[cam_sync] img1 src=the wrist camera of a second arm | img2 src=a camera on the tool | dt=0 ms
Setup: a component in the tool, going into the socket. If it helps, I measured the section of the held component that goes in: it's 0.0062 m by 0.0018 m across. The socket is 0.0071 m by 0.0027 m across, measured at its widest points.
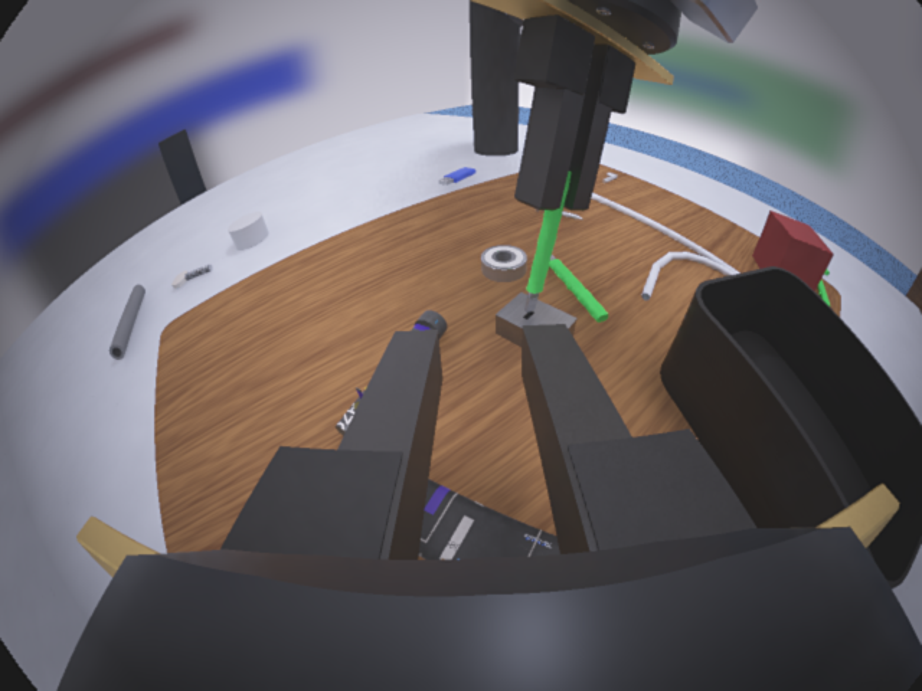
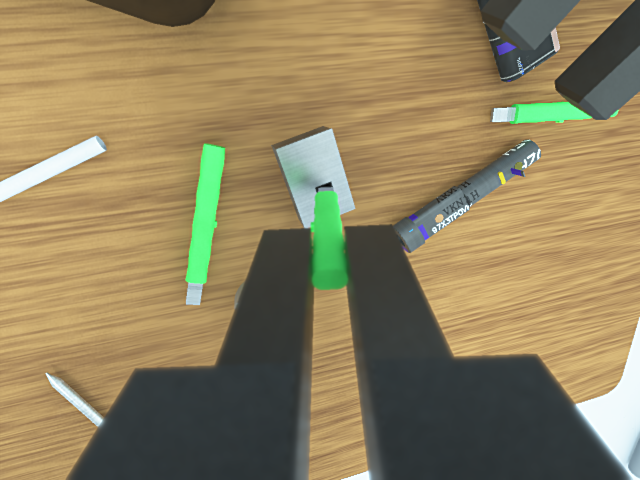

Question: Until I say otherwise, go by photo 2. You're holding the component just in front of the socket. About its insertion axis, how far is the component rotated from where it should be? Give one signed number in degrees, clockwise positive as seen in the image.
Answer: +15°
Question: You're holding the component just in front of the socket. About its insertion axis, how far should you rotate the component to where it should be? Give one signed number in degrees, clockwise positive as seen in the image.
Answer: -15°
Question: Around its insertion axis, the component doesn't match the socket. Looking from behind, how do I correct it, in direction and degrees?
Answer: Counter-clockwise by 15°
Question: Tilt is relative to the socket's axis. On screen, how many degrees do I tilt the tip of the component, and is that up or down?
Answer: 3°, down
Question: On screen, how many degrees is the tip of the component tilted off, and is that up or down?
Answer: 3°, up
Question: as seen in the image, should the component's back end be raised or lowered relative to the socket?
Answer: it should be raised.
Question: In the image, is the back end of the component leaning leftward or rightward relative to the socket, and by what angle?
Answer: Leftward, 15°
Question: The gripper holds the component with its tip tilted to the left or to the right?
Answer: The tip is tilted to the right.
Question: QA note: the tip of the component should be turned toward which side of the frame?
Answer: Left
